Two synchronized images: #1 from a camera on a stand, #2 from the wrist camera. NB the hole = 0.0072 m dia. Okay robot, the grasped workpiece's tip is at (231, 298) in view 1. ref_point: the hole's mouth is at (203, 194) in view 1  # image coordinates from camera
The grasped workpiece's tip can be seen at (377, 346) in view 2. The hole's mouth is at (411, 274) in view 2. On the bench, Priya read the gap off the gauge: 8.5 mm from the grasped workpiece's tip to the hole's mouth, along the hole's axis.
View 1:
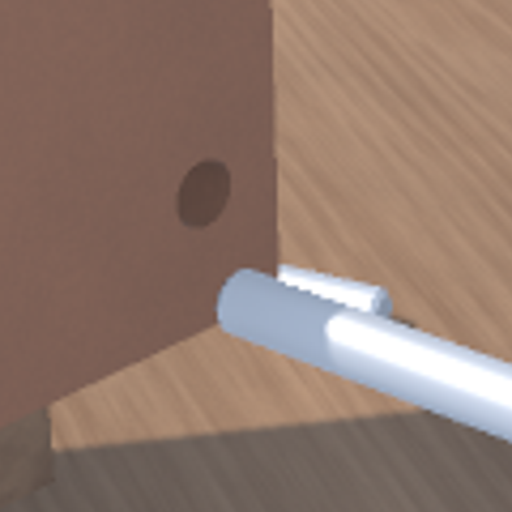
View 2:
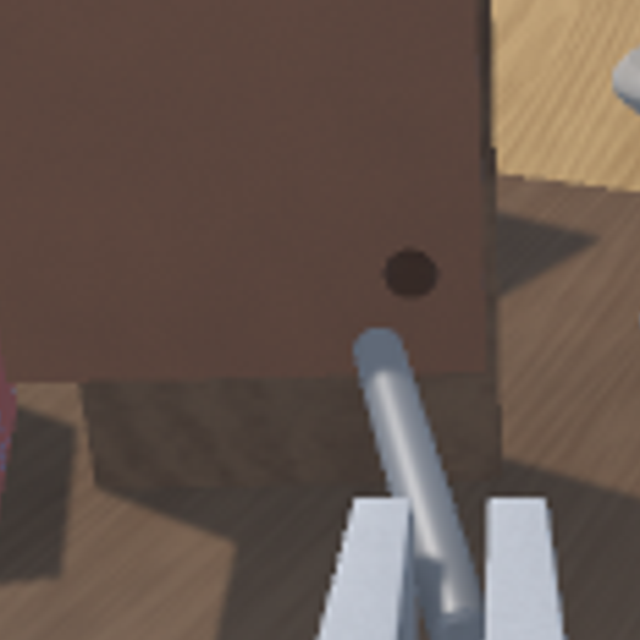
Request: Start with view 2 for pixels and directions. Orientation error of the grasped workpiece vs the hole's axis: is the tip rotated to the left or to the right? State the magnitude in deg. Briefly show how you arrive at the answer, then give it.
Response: Tip at (377, 346)
50 mm back along its center line: (439, 559)
If it were straight, that would be at (355, 556)
The difference has a component of 84.1 px to the right
At about 9.5 px/mm, that's 84.1 / 9.5 = 8.9 mm
Its tail end leans asin(8.9 / 50) = 10° that way, so its tip points to the left
So: Left, 10°

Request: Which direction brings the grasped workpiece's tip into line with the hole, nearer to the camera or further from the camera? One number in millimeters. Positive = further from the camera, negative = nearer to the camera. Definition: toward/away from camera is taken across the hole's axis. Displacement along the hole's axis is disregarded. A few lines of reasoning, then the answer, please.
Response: View 2: tip at (377, 346), hole at (411, 274)
View 1: tip at (231, 298), hole at (203, 194)
Let g be the gap along the axis, d the offset away from view 2's camera, and s the offset to the right in view 2
s ≈ -3.6 mm
In view 2 it looks 9.8 mm out along the axis: 0.41 g + 0.91 d + 0.02 s = 9.8
In view 1 it looks 6.6 mm out along the axis: 0.74 g + 0.34 d + 0.58 s = 6.6
Solving: g = 8.5 mm, d = 7.0 mm
So: -7.0
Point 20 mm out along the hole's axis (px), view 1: (348, 262)
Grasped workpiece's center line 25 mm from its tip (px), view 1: (452, 380)
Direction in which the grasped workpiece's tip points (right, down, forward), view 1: [-0.77, -0.26, 0.58]
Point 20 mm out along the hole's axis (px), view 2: (406, 340)
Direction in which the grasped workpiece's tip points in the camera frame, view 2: [-0.21, -0.52, 0.83]
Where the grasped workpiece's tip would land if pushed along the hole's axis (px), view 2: (380, 318)
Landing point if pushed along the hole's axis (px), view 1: (172, 268)
